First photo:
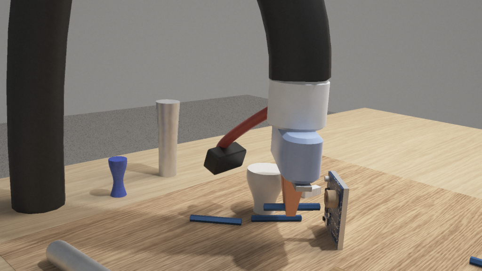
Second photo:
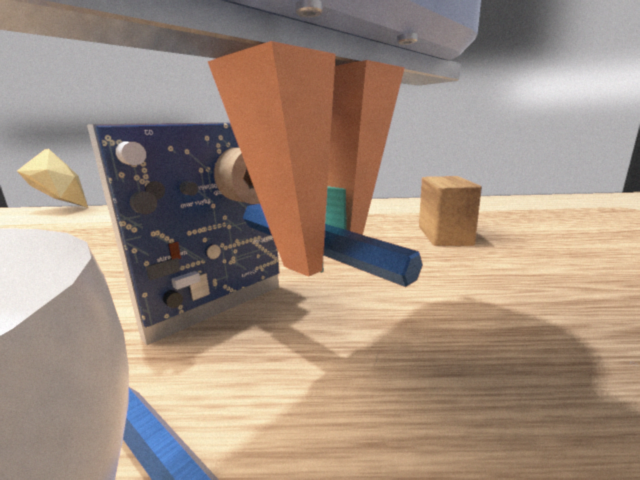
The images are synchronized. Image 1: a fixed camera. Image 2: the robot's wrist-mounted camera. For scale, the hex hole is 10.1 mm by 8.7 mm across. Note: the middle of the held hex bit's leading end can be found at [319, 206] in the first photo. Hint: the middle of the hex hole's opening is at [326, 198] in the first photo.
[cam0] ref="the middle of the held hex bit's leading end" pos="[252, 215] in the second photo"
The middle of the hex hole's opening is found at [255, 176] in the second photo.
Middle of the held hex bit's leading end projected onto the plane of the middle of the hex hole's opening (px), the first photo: [323, 206]
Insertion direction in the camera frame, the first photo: [1.00, 0.03, 0.07]
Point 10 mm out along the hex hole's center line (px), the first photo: [317, 198]
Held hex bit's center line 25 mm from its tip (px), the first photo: [299, 206]

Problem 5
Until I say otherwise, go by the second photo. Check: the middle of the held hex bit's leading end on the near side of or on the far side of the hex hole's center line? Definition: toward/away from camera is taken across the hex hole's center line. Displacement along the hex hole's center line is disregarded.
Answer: Near side

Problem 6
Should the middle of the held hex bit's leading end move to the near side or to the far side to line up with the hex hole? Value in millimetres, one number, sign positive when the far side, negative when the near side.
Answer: 2.2
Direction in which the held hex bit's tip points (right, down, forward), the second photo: [-0.70, -0.25, 0.66]
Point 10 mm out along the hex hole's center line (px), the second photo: [272, 178]

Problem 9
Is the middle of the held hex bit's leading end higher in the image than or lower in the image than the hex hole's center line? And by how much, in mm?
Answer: 14.3 mm lower

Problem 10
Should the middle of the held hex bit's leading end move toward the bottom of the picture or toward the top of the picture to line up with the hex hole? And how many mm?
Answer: 14.3 mm up

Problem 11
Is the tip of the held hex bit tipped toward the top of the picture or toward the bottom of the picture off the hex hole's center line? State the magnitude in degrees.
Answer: 2.7° up

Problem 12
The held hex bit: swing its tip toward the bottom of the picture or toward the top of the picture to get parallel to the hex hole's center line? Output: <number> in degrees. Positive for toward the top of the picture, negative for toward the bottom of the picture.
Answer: -2.7
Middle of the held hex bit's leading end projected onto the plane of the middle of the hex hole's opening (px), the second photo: [245, 213]
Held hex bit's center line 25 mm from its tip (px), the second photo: [296, 230]

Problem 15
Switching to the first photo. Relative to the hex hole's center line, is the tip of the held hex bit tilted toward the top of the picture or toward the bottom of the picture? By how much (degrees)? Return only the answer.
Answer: 1.4° up
